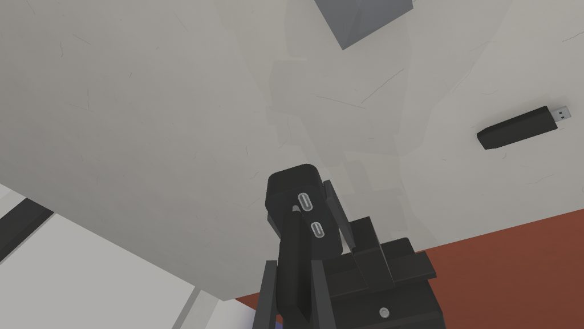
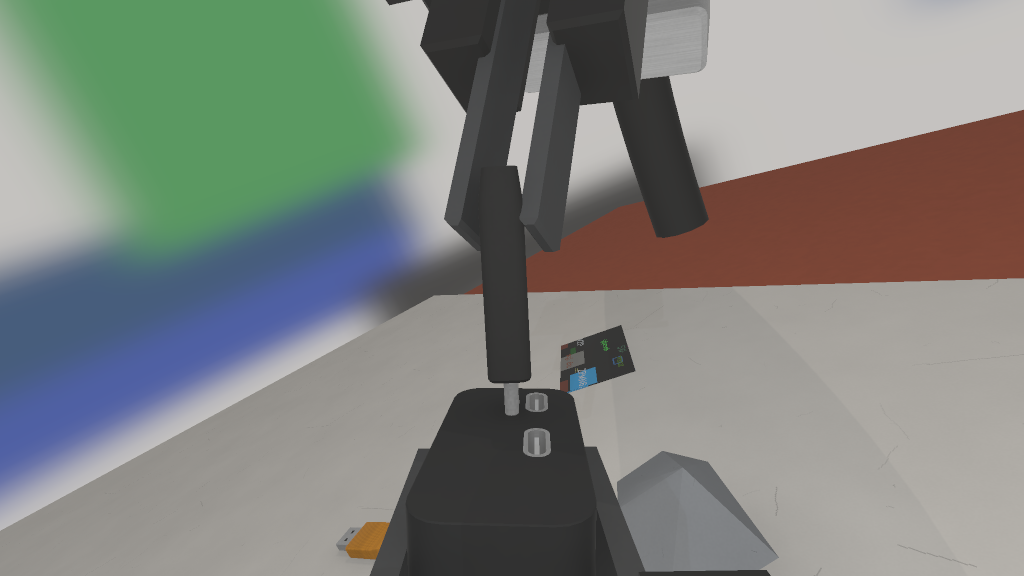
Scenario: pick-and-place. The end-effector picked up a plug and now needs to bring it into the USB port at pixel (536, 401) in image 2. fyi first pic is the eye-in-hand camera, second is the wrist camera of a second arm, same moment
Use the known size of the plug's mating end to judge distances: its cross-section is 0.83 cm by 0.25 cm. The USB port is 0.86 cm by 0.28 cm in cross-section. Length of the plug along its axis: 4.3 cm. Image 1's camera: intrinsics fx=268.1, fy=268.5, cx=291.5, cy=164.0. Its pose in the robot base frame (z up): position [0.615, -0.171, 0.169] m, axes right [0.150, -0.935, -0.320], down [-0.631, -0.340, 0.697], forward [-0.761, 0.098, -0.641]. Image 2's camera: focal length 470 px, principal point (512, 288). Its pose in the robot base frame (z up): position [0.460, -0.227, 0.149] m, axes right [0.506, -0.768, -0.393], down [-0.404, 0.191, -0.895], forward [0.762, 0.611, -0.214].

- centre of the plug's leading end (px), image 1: (298, 212)
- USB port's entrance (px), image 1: (305, 202)
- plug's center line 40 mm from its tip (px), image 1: (293, 306)
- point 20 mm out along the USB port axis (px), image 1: (307, 240)
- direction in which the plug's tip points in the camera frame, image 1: [0.05, -0.54, 0.84]
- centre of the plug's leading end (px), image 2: (512, 408)
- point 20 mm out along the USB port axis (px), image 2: (536, 300)
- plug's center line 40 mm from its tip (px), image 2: (501, 189)
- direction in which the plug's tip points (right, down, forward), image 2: [0.05, 0.99, 0.11]
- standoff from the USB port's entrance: 0.3 mm
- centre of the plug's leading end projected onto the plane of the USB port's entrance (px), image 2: (512, 409)
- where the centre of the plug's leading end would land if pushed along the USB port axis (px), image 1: (298, 211)
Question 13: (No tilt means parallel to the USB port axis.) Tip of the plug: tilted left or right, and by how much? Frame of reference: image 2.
Right by 3°
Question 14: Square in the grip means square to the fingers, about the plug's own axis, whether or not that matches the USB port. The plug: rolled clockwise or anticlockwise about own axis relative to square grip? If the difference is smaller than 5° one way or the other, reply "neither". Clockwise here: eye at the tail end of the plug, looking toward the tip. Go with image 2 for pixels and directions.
anticlockwise
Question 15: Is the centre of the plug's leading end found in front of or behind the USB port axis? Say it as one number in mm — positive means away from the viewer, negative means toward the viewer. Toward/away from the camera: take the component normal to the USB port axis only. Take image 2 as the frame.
-3.8
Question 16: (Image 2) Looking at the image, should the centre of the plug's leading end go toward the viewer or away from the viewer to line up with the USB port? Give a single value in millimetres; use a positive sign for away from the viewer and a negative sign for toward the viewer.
3.8
